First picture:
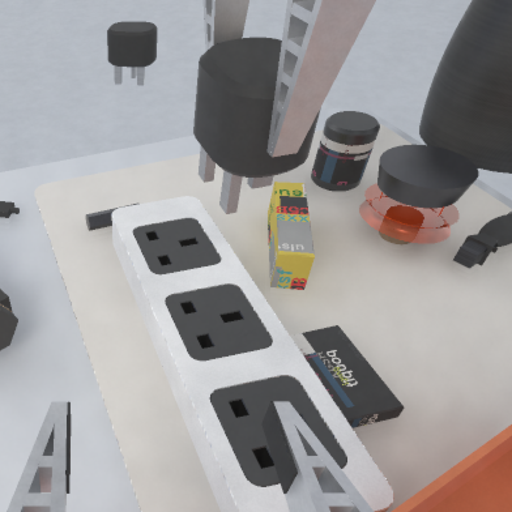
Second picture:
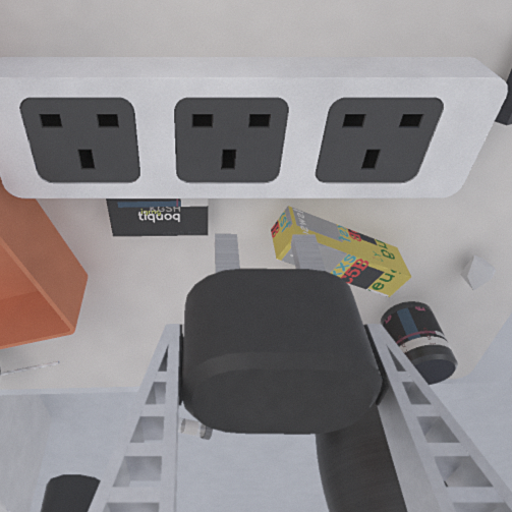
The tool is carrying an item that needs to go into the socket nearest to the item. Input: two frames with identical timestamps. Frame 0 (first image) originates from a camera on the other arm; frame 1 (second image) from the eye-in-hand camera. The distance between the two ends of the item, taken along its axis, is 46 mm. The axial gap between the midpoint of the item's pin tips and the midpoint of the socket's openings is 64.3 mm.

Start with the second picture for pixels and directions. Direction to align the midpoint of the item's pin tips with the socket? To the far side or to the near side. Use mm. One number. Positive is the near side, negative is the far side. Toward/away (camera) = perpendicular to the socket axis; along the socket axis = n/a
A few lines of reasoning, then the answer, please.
The second picture: tip at (260, 262), socket at (229, 143)
The first picture: tip at (240, 188), socket at (216, 319)
Let g be the gap along the axis, d the offset away from the second picture's camera, and s the offset to the right in the second picture
s ≈ 5.1 mm
In the second picture it looks 35.9 mm out along the axis: 0.49 g + 0.87 d - 0.02 s = 35.9
In the first picture it looks 50.3 mm out along the axis: 0.7 g + 0.44 d + 0.55 s = 50.3
Solving: g = 64.8 mm, d = 4.9 mm
=> +4.9
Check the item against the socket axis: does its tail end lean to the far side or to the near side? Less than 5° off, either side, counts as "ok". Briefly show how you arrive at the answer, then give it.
If it were straight, the item would be seen about 45° from end-on
It's seen about 44° from end-on
Its tail end leans 45 - 44 = 1° to the near side, so its tip points to the far side
=> ok
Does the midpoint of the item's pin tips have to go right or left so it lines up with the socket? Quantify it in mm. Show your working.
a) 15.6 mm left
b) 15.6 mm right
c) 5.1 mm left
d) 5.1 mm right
Tip at (260, 262), socket at (229, 143)
Gap along the axis ≈ 64.3 mm
Pushed straight in, it lands at (243, 152)
Its miss has a component of 12.7 px right
Scale that way ≈ 2.5 px/mm
Offset = 12.7 / 2.5 = 5.1 mm
=> c
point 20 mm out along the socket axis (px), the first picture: (221, 287)
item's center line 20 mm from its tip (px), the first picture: (248, 139)
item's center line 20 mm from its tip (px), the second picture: (267, 313)
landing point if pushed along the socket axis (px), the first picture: (219, 309)
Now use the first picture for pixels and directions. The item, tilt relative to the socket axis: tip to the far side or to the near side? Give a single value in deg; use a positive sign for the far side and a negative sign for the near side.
+1
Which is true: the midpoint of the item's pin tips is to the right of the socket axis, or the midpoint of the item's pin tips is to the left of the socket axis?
right
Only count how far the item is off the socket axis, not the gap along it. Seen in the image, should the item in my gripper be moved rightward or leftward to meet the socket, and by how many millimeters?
Leftward, 0.7 mm
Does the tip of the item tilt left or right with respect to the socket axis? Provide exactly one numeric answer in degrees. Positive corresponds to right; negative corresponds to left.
0
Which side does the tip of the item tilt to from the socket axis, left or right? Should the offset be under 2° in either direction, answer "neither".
neither
